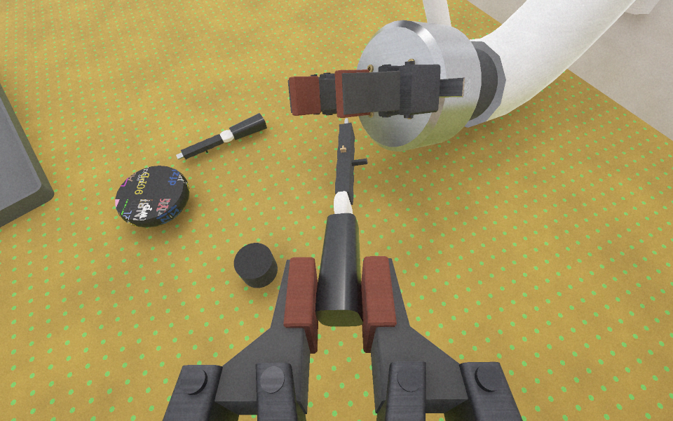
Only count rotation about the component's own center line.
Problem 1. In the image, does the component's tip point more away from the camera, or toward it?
Away
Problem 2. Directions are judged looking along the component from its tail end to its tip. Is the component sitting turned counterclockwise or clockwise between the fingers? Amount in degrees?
12.3 degrees counterclockwise
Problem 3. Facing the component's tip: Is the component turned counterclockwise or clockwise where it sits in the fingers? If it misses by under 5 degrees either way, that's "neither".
Clockwise
